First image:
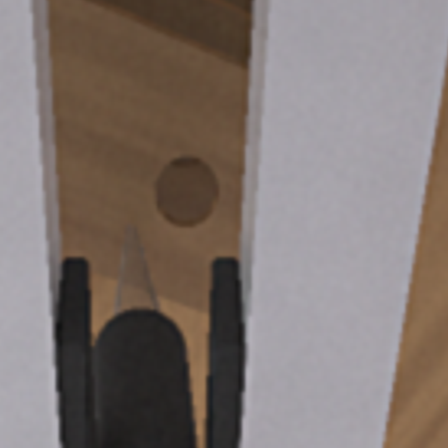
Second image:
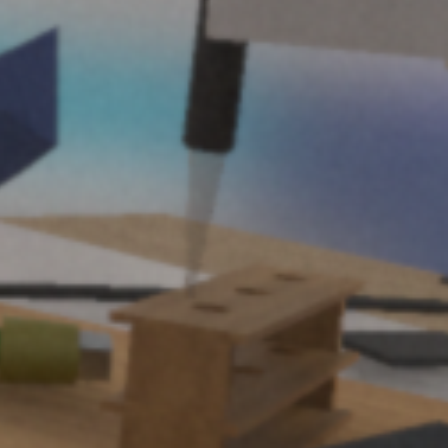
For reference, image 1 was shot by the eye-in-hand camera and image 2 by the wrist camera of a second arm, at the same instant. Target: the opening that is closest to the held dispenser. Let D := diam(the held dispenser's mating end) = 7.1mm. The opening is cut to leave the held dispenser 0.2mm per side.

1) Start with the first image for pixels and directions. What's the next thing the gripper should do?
Swing the held dispenser's rear end 2° left, pivoting on its tip. Move the held dispenser 7 mm right and 4 mm to the near side. Then guide it straight in.
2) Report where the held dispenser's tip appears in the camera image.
(131, 231)
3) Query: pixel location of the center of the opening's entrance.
(186, 192)
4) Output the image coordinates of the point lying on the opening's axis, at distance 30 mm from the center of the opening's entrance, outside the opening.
(191, 329)
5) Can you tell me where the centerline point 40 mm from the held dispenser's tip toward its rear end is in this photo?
(144, 413)
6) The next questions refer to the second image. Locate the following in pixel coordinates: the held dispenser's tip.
(188, 298)
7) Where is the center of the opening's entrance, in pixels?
(210, 308)
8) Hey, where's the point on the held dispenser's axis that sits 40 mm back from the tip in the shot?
(215, 87)
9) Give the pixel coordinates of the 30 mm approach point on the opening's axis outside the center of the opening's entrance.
(226, 144)
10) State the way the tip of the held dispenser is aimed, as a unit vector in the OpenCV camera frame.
[-0.12, 0.99, 0.01]
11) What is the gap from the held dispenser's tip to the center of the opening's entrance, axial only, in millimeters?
0 mm
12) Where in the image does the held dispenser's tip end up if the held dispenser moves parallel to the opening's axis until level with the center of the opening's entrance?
(188, 299)
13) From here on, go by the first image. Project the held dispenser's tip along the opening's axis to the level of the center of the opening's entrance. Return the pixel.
(131, 231)
